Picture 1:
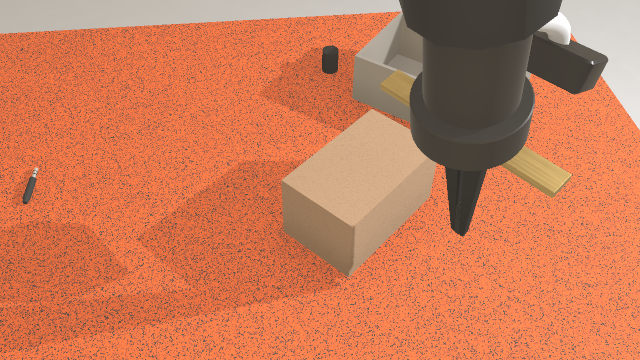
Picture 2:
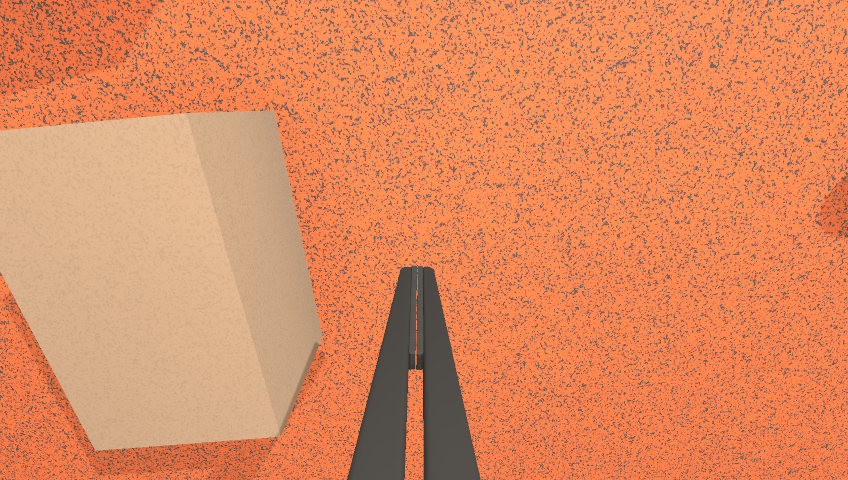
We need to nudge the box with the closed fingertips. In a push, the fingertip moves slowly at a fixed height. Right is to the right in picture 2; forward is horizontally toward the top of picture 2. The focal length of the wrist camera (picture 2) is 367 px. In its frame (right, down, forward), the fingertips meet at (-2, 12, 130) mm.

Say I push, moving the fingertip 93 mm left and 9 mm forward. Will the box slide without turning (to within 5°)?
No.

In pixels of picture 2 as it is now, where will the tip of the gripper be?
(147, 251)

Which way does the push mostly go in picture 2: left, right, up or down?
left

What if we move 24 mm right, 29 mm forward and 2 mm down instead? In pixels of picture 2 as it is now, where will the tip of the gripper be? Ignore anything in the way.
(489, 189)

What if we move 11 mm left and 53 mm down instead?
(394, 227)

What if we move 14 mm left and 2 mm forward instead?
(378, 268)

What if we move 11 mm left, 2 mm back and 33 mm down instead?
(392, 246)
